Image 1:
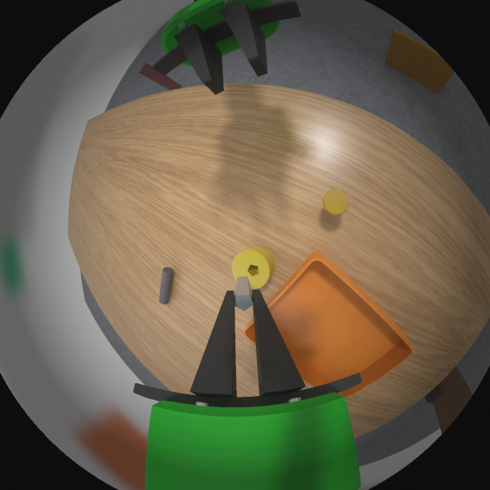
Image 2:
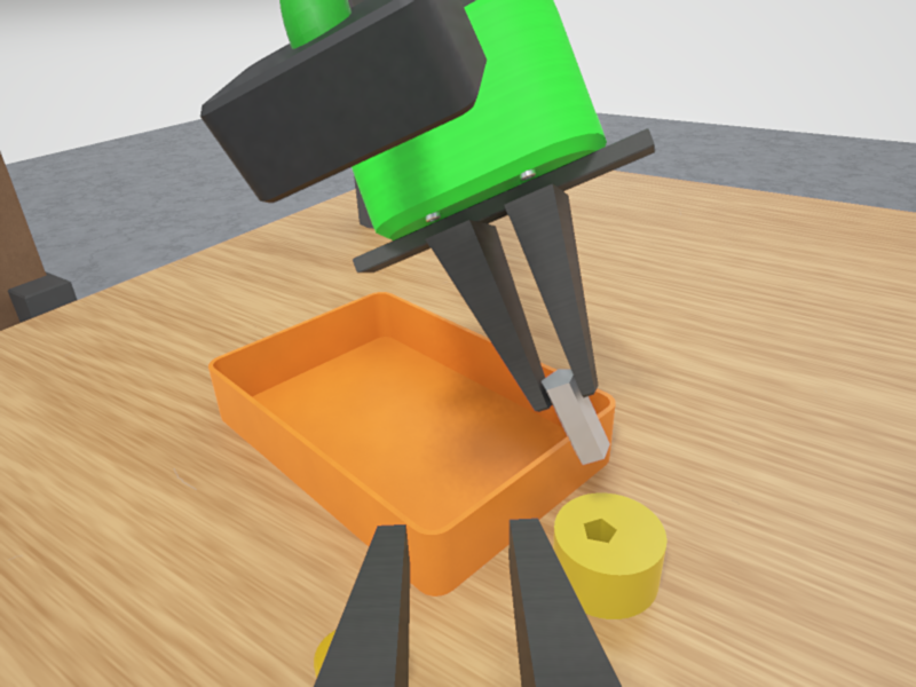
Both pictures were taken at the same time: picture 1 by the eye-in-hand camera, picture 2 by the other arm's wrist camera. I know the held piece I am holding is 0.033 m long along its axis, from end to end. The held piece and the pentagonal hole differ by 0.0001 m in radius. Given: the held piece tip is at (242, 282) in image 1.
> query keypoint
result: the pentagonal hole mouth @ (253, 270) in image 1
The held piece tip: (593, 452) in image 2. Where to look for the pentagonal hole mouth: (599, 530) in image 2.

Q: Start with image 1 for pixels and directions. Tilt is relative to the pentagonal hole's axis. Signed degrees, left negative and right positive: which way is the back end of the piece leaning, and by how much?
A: +25°
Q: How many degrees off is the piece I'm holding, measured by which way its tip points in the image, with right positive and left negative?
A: -25°
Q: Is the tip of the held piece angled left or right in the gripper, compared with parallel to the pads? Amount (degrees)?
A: 0°
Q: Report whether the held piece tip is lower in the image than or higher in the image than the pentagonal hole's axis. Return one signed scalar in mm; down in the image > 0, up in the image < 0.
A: -0.8
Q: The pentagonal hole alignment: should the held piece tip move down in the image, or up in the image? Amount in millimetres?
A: 0.8 mm down
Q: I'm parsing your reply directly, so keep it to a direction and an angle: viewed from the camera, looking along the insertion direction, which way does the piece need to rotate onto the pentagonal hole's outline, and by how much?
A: clockwise 9°
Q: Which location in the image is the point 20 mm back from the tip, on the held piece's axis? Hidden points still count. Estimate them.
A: (243, 293)
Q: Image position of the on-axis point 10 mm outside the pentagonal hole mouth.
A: (249, 273)
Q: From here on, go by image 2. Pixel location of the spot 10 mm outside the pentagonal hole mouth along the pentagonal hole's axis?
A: (601, 511)
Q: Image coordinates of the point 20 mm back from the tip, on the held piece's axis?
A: (572, 408)
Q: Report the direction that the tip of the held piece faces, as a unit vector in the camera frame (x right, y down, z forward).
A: [0.43, 0.83, 0.35]
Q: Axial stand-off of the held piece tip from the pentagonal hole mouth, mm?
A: 39.3 mm
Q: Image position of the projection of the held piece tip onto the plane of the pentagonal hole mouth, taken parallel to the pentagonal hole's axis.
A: (585, 530)
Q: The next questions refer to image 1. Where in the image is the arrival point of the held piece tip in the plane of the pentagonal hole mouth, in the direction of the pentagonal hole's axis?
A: (258, 270)
